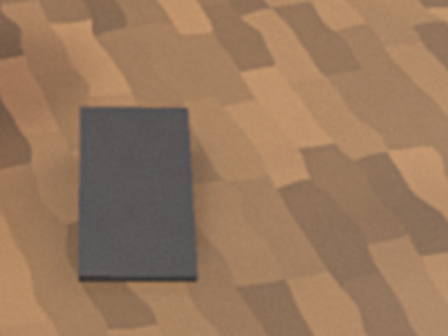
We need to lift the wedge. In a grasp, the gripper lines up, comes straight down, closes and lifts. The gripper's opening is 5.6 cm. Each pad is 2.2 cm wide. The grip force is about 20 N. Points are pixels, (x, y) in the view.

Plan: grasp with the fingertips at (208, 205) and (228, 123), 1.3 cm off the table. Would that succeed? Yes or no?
No
